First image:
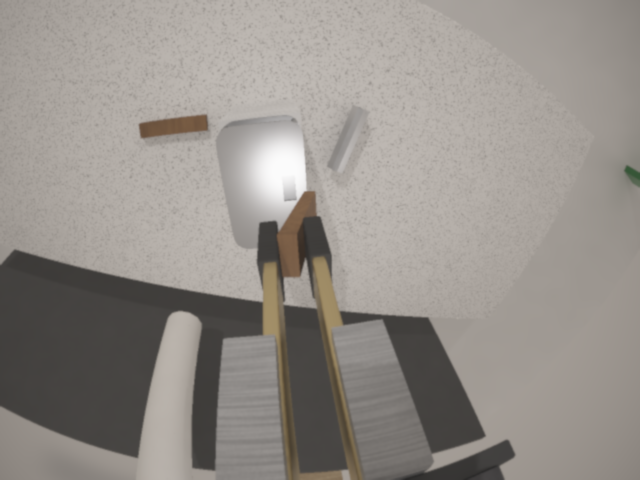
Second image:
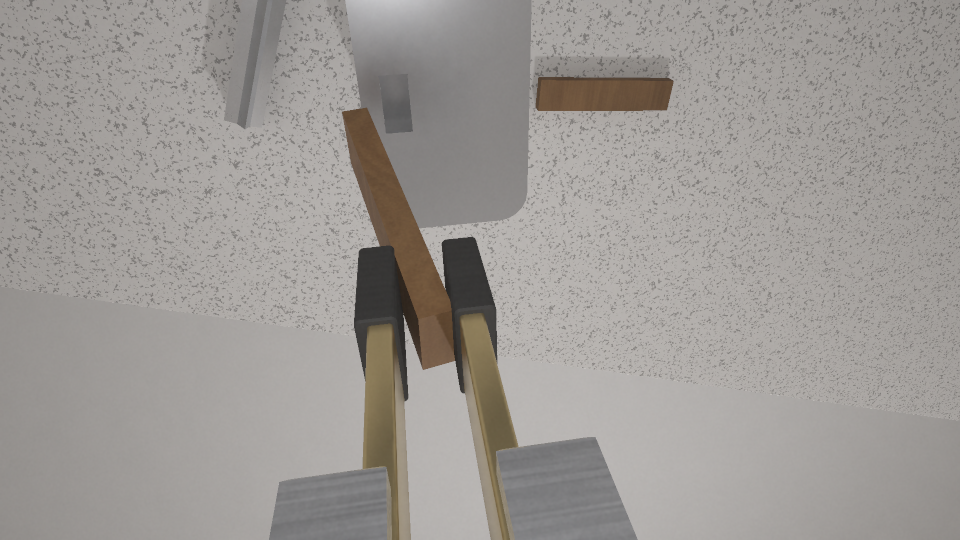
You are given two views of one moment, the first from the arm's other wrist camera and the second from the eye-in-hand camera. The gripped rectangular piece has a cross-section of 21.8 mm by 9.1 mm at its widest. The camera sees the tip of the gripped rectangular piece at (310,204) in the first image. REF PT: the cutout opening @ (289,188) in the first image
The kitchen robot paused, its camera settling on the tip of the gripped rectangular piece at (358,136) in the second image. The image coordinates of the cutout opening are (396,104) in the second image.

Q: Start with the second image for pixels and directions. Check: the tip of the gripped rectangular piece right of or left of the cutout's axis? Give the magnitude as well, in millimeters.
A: Left, 14.7 mm
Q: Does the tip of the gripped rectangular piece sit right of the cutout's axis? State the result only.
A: No
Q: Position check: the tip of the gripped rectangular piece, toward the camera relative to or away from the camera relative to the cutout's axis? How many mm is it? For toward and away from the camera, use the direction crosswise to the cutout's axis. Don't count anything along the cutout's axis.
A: Away, 2.2 mm
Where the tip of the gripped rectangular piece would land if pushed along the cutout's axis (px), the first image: (305,186)
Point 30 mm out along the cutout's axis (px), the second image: (398,126)
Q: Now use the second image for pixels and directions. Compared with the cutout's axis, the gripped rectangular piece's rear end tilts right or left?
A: Right
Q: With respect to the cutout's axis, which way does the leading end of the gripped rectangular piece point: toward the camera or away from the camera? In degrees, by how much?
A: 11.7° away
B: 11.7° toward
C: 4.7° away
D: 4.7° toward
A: B
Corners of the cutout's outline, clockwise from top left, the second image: (378,75), (407,73), (413,131), (385,133)
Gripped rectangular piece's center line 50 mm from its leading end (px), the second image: (390,219)
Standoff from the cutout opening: 36.4 mm
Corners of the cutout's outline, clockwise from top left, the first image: (281,176), (295,174), (297,200), (283,201)
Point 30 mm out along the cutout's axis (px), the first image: (291,203)
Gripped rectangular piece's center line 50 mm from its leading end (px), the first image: (302,223)
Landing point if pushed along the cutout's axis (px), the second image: (361,107)
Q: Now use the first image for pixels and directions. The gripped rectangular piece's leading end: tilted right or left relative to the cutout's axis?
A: Right
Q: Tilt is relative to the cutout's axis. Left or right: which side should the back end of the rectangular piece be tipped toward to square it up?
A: Right
